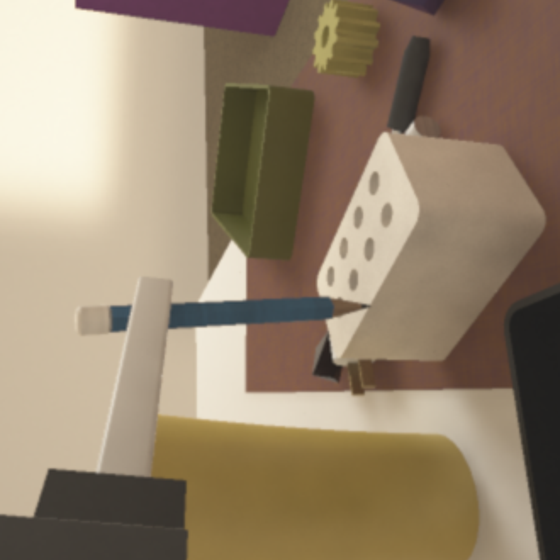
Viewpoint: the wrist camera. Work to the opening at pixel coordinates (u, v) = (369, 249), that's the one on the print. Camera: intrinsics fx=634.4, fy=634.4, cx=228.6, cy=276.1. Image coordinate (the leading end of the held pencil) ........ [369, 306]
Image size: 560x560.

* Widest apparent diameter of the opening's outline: 24 px
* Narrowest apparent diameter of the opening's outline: 10 px
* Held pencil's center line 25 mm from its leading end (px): [299, 309]
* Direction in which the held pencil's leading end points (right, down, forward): [0.94, -0.03, 0.34]
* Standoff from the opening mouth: 7.8 mm
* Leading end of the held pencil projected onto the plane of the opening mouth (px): [392, 307]
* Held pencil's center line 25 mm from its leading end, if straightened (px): [295, 302]
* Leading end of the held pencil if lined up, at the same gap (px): [348, 247]
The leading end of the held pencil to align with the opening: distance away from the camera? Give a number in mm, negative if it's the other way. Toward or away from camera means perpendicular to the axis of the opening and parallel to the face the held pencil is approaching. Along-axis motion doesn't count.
19.9
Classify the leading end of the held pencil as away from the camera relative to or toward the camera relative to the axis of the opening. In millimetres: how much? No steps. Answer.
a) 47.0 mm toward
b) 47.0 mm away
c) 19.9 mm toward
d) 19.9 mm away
c
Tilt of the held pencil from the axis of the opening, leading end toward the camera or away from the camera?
Away
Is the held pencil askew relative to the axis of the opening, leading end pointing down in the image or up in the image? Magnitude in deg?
4° up
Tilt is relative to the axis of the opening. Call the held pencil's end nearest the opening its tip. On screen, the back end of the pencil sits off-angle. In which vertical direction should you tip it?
Up
